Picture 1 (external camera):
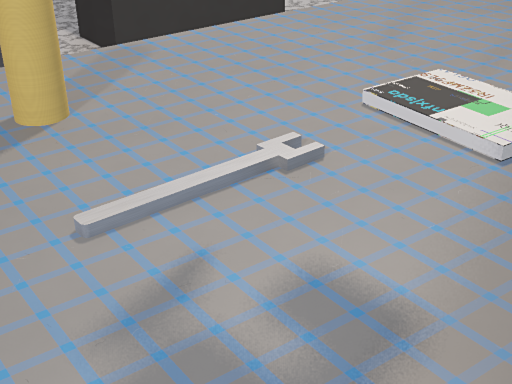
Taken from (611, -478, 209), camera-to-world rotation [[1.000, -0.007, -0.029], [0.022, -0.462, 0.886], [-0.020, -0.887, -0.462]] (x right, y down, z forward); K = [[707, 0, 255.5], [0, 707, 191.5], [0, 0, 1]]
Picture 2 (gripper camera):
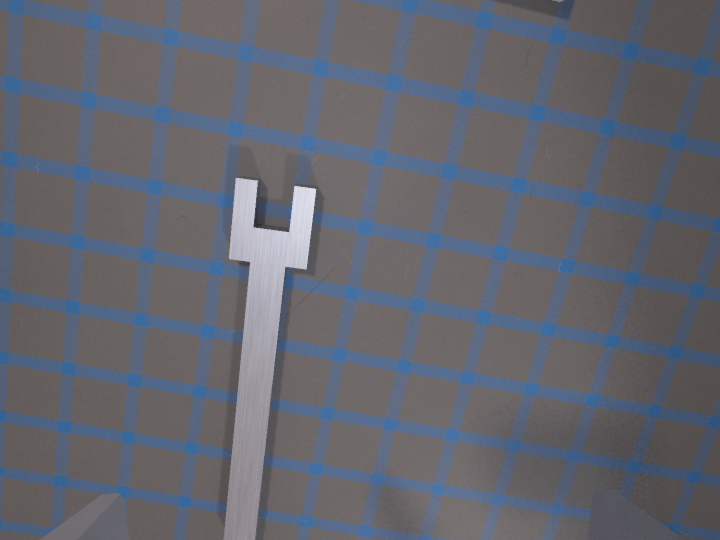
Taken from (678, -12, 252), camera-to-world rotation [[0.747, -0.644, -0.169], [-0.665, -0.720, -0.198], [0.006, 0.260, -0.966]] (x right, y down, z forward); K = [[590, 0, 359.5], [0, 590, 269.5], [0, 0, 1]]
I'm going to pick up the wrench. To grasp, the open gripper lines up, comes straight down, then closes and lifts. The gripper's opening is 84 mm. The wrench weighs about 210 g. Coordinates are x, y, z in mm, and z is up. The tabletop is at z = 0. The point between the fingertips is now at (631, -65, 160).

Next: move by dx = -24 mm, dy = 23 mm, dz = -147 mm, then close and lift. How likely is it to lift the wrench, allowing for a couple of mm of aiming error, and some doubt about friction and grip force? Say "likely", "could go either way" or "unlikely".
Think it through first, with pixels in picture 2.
Open fingertips: (178, 285) and (378, 284)
Their height above the table: 14 mm
Way in: clear.
Between the pads: nothing. They close 5 mm short of it.
Answer: unlikely

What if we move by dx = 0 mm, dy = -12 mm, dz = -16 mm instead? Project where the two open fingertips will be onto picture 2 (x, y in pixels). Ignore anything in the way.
(198, 507) and (596, 504)

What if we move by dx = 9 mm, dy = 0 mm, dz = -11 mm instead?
(177, 456) and (603, 453)

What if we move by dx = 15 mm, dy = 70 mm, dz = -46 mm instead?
(20, 152) and (387, 150)
